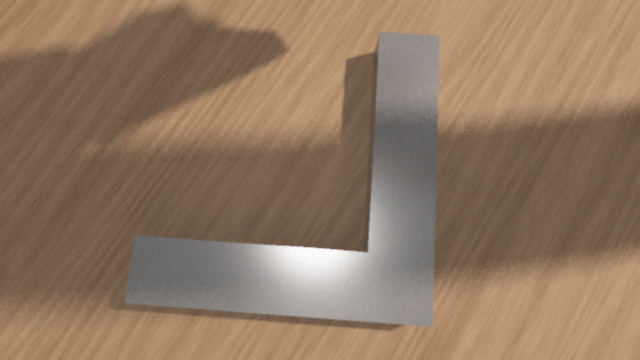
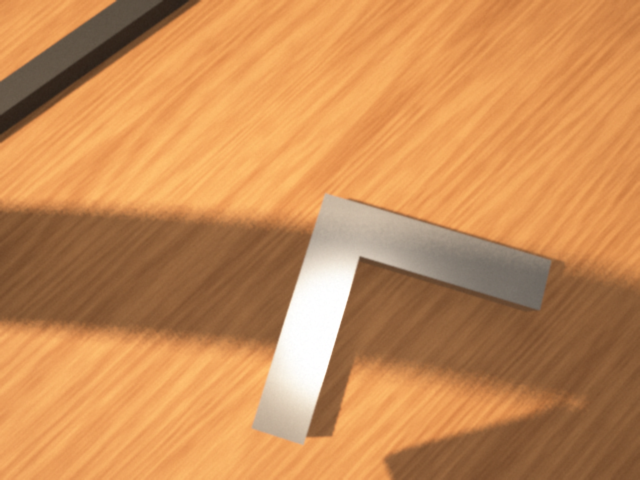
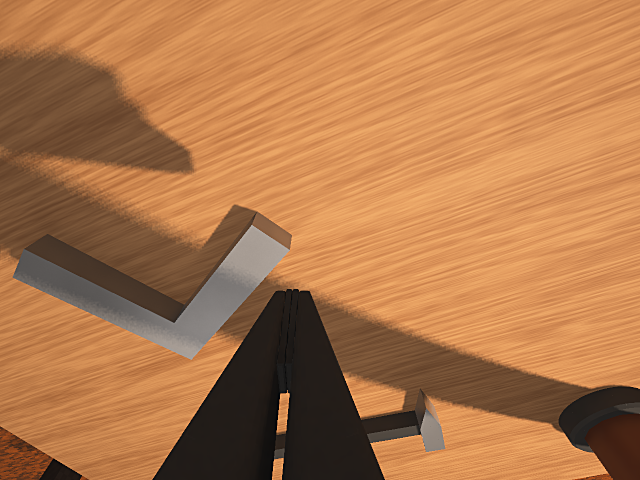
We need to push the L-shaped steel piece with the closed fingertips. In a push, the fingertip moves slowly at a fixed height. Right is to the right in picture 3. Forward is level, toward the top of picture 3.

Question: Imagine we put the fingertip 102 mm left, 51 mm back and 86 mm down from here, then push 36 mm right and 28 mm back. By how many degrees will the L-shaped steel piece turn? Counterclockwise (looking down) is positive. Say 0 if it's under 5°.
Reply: -8
